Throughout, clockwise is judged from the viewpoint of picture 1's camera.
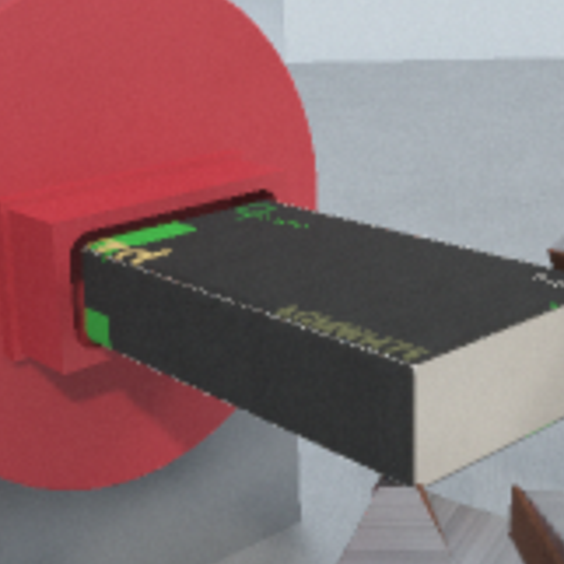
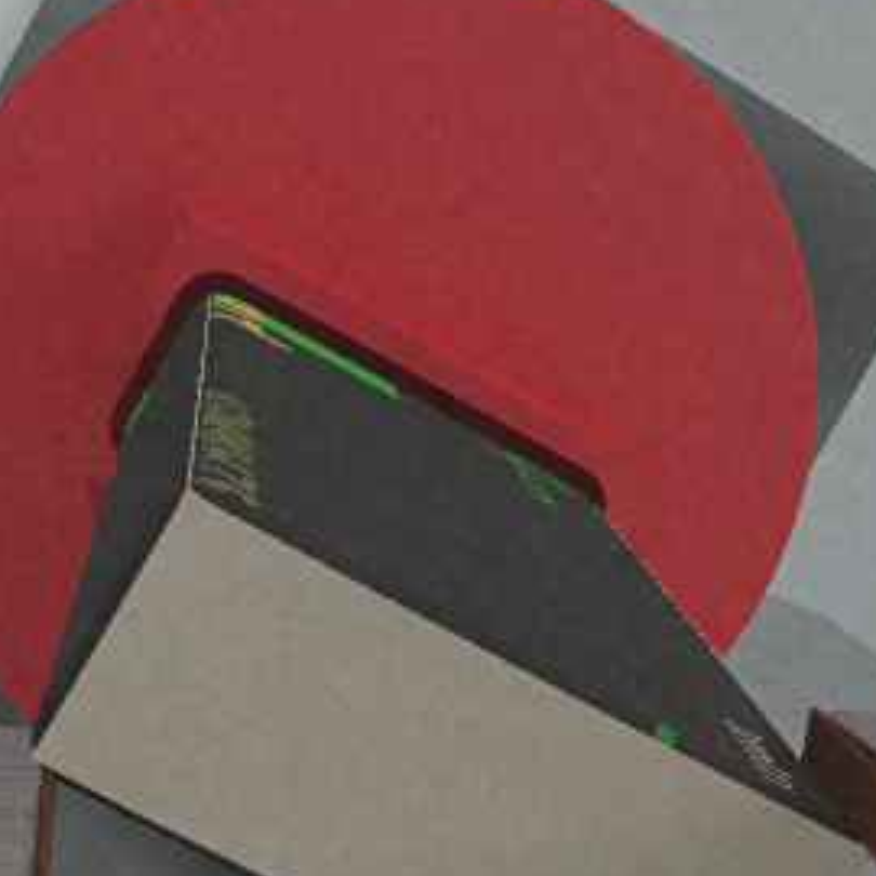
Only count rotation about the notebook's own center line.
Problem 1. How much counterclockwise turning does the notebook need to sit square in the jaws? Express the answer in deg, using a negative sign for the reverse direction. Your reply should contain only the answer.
+28
